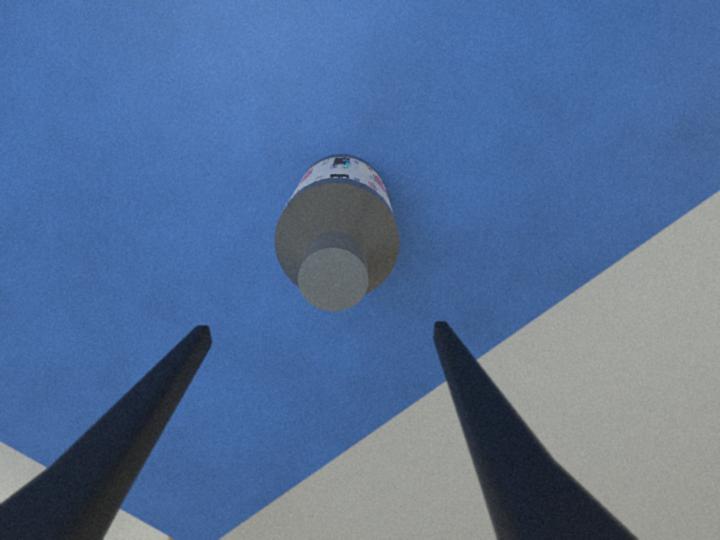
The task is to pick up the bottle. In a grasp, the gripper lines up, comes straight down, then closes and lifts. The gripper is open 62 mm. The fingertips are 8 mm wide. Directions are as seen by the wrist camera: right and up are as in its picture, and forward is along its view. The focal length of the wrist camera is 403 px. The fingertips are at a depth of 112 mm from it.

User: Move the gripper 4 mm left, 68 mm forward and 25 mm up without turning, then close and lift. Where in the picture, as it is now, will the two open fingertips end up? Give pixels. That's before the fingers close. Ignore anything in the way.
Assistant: (258, 254) and (396, 252)

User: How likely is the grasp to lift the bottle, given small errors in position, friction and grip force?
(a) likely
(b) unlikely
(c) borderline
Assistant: a

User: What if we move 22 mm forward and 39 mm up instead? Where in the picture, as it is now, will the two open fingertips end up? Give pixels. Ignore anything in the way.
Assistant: (235, 206) and (421, 203)

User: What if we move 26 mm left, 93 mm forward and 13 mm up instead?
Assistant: (227, 279) and (349, 277)

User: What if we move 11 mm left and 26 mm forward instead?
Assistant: (208, 323) and (389, 320)

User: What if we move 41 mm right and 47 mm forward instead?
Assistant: (359, 315) and (516, 312)

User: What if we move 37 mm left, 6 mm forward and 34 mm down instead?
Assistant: (91, 446) and (302, 442)

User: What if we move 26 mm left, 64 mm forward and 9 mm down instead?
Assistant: (204, 331) and (346, 329)

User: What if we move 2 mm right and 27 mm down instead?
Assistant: (219, 432) and (441, 428)

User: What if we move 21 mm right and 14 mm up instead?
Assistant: (285, 283) and (507, 280)
